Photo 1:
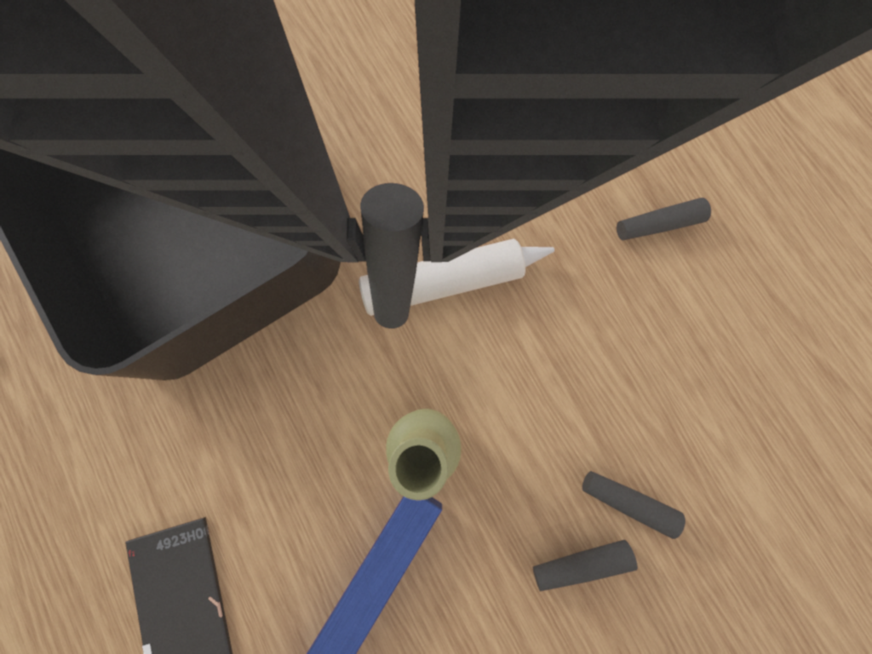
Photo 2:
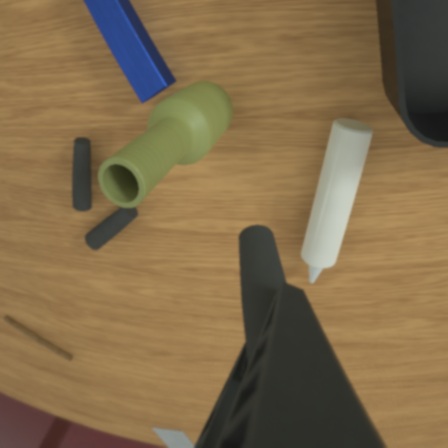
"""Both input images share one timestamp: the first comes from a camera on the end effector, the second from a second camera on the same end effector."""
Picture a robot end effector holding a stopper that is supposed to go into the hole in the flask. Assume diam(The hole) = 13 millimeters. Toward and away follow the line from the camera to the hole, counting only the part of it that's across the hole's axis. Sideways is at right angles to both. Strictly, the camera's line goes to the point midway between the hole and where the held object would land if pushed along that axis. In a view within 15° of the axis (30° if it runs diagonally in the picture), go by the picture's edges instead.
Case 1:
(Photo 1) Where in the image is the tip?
(391, 313)
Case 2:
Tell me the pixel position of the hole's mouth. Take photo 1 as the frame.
(418, 468)
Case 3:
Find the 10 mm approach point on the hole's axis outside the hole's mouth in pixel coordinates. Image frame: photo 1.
(416, 474)
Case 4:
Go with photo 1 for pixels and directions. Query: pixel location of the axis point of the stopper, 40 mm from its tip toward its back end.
(392, 219)
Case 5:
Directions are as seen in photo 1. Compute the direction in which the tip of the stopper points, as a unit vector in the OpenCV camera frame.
[-0.09, 0.47, 0.88]
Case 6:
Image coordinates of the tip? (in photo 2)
(256, 237)
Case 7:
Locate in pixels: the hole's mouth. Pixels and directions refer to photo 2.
(120, 183)
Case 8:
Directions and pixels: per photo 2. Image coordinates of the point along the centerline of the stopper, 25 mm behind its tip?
(267, 308)
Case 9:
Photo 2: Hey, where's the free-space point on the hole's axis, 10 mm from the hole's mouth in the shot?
(105, 197)
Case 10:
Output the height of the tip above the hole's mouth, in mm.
4 mm
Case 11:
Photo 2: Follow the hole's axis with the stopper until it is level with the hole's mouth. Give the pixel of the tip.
(258, 230)
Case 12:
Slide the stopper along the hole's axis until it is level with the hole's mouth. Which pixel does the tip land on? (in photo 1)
(392, 315)
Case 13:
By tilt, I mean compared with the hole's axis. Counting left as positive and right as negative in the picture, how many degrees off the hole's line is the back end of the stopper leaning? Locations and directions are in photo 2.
-19°
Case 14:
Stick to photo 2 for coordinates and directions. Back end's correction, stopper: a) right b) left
b
